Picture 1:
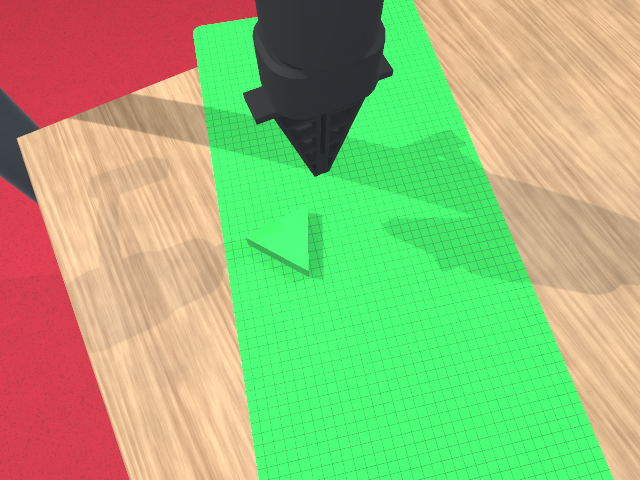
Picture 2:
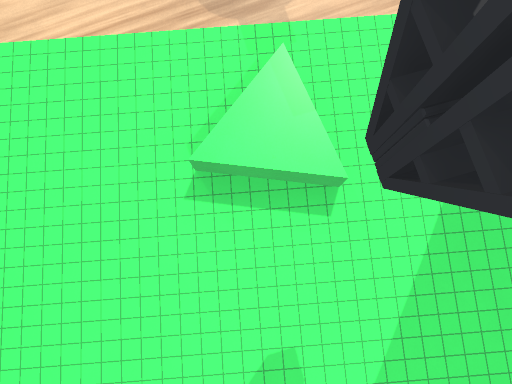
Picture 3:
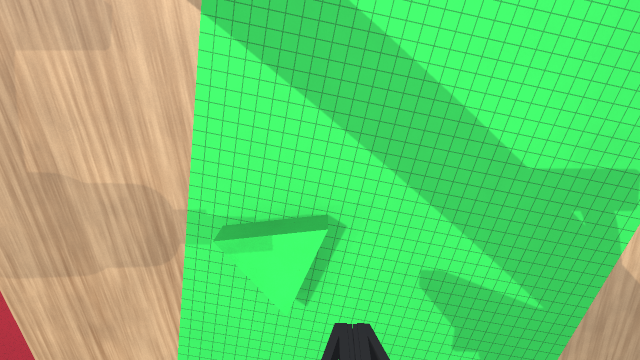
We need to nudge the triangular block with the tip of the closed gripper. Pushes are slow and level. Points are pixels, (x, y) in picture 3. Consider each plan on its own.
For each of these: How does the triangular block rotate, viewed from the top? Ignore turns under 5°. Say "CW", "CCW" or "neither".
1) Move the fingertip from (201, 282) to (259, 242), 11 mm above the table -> CW
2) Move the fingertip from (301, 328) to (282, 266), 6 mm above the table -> CW
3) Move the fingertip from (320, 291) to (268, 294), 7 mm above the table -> CW
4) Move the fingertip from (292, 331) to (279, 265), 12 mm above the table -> neither
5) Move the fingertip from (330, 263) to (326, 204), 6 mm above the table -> CCW
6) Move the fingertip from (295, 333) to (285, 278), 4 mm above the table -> neither
